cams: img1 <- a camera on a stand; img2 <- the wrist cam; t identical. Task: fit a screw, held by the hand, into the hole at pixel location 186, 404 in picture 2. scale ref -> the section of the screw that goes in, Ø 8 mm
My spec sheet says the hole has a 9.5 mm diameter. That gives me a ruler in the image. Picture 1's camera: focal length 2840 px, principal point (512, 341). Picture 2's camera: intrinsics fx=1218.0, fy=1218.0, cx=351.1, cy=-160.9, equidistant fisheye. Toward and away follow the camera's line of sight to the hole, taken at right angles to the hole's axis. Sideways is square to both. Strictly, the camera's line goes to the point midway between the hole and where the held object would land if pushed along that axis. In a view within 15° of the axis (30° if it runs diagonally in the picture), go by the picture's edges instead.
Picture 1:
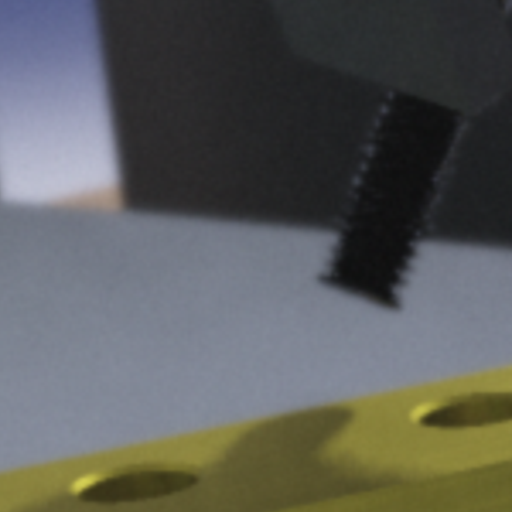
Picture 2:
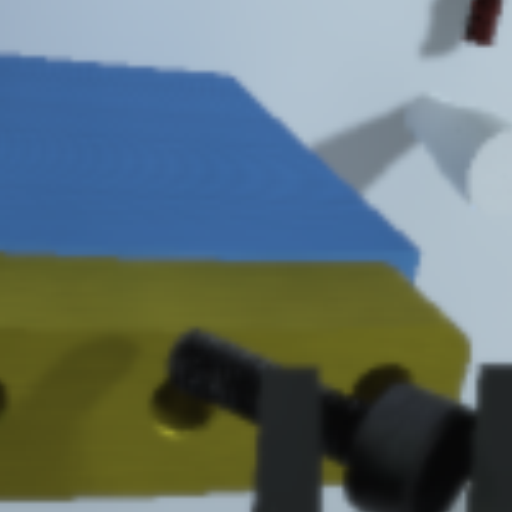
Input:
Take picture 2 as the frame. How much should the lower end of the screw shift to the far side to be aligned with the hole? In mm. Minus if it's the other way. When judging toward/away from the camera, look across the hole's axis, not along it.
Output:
+13
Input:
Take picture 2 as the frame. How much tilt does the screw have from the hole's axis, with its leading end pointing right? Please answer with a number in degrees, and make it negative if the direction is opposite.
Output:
-27.2
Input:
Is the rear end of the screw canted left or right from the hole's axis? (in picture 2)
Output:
Right
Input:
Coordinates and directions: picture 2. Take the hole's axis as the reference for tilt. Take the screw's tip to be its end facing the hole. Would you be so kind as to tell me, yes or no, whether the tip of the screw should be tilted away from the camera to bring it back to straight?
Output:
Yes
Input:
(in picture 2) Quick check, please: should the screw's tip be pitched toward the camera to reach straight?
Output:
No
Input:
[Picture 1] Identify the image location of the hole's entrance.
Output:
(474, 409)
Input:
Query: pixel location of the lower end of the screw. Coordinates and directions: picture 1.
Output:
(358, 297)
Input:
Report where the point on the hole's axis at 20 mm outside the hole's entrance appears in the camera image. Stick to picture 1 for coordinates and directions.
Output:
(448, 166)
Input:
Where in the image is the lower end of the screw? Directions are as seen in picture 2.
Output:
(186, 356)
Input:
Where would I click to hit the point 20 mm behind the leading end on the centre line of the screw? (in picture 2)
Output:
(322, 419)
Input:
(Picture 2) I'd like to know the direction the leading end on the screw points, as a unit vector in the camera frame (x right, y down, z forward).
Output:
[-0.82, -0.12, 0.57]
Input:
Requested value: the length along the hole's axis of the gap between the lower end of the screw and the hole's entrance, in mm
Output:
8 mm
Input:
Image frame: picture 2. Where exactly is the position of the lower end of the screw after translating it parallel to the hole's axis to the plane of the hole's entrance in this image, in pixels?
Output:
(167, 324)
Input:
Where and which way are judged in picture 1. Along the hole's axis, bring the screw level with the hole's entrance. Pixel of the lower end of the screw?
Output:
(368, 391)
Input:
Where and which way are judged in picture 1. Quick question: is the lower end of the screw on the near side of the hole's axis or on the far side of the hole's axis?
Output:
Far side
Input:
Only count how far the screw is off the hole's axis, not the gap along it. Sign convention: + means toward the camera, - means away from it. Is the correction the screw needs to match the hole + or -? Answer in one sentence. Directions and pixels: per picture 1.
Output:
The correction is +.
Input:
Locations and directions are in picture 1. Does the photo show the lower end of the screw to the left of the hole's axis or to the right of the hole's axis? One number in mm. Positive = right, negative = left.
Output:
-8
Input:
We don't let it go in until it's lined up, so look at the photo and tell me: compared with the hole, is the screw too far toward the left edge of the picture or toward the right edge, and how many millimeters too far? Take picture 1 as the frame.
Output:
Toward the left edge, 8 mm
